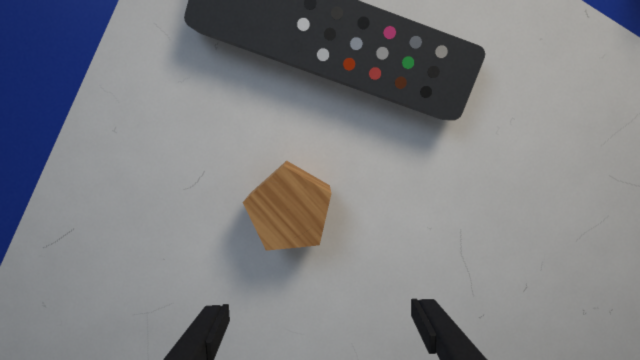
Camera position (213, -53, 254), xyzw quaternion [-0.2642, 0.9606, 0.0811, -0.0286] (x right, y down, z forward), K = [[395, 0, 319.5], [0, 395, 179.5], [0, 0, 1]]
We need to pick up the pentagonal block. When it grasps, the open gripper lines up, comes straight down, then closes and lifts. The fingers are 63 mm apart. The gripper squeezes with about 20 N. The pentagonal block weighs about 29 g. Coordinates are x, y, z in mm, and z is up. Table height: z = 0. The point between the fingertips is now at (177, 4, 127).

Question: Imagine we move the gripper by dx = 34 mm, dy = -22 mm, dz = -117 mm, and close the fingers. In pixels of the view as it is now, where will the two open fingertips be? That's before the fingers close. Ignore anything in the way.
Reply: (239, 165) and (339, 162)

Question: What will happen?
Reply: A finger catches its edge, and pushes it aside.

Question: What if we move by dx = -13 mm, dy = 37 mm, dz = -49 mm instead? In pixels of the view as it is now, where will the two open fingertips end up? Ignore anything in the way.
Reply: (238, 335) and (367, 332)

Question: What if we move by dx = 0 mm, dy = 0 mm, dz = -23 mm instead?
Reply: (241, 283) and (397, 279)

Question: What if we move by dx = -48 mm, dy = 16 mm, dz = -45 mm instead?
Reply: (322, 339) and (453, 335)

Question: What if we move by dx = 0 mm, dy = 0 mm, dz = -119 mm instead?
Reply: (269, 219) and (366, 216)

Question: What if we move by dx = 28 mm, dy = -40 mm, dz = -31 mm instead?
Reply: (232, 162) and (388, 158)

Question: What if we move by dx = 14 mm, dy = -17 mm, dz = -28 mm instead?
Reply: (233, 227) and (387, 223)

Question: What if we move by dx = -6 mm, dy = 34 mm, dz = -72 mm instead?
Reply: (238, 300) and (355, 297)
